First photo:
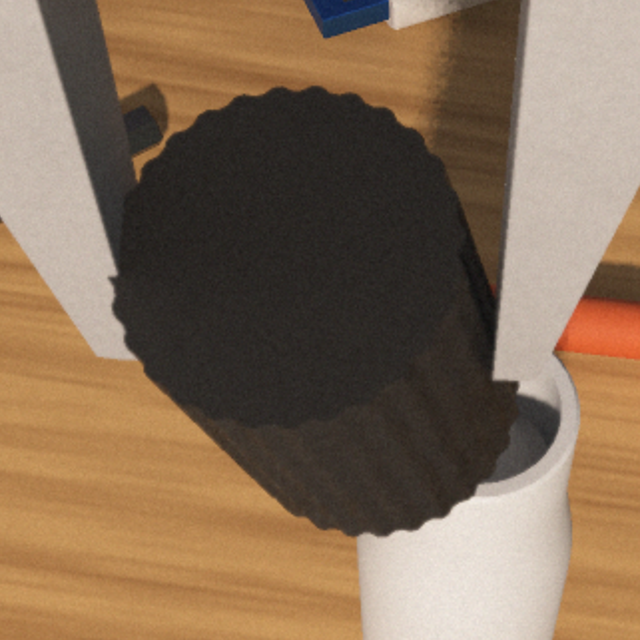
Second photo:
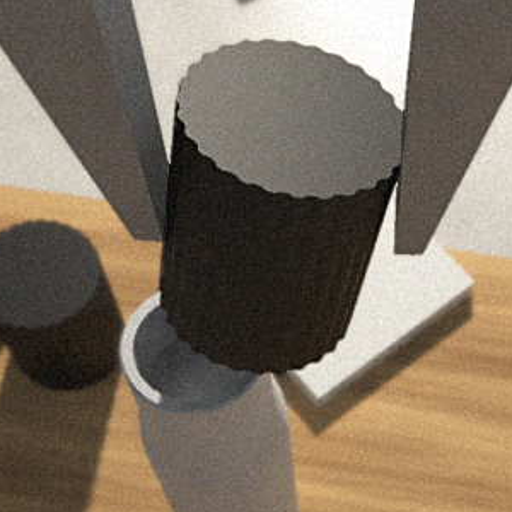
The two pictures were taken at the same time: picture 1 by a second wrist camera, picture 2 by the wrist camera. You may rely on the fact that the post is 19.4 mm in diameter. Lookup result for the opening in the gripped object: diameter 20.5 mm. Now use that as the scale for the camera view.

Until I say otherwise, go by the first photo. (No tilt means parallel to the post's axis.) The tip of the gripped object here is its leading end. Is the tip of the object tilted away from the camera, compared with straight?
Yes
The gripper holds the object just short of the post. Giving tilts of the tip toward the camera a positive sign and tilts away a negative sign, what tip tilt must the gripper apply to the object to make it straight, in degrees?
+12°
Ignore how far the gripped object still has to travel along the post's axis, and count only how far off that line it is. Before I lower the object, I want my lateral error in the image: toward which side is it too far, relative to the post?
The left.
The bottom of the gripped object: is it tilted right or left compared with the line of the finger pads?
right
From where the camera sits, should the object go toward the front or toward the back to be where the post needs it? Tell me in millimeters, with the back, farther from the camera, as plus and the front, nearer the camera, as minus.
+3.7 mm
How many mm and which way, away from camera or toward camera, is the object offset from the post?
3.7 mm toward the camera.
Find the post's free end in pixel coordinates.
(475, 407)
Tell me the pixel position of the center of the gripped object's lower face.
(376, 397)
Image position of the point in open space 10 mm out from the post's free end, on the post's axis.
(479, 347)
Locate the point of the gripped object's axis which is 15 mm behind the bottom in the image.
(335, 334)
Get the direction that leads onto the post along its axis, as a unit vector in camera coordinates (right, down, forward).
[-0.06, 0.39, 0.92]
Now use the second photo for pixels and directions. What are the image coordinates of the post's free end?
(193, 346)
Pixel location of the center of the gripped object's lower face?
(257, 297)
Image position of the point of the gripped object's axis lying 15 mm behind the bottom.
(274, 214)
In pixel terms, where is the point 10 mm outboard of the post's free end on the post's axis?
(183, 310)
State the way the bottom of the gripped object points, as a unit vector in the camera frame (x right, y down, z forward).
[-0.25, 0.56, 0.79]
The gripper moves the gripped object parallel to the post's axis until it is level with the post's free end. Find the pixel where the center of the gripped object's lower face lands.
(260, 323)
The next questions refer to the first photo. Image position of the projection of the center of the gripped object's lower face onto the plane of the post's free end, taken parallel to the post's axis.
(377, 439)
